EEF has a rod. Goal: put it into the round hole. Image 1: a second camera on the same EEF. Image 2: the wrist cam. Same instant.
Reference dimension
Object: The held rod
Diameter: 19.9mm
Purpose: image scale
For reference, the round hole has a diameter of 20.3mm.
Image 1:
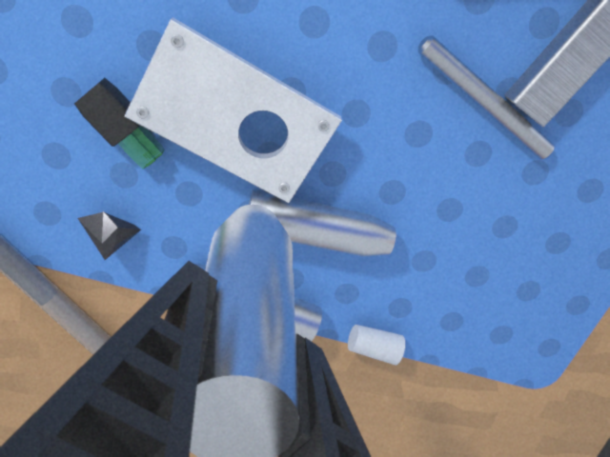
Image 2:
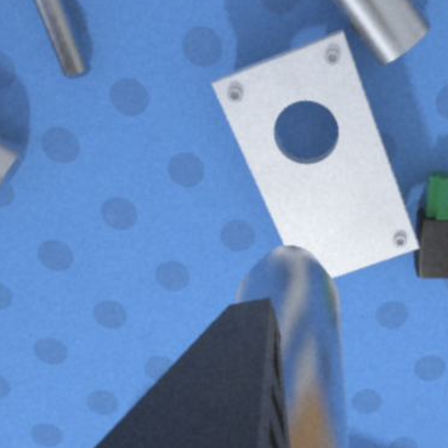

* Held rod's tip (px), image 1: (253, 227)
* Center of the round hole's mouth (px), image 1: (263, 134)
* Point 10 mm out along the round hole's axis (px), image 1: (262, 143)
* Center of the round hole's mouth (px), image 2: (306, 133)
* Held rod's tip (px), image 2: (289, 274)
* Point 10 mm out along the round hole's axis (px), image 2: (306, 142)
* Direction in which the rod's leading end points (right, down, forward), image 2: [-0.04, -0.46, 0.88]
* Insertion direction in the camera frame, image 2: [-0.04, -0.46, 0.88]
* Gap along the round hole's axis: 89 mm
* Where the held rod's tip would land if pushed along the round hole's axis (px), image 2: (298, 144)
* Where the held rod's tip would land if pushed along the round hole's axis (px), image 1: (262, 124)
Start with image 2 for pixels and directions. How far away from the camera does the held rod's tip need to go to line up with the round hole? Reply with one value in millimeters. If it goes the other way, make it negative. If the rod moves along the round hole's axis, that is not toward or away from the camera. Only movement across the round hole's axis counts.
-4
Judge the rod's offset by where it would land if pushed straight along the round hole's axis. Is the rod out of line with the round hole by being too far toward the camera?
No
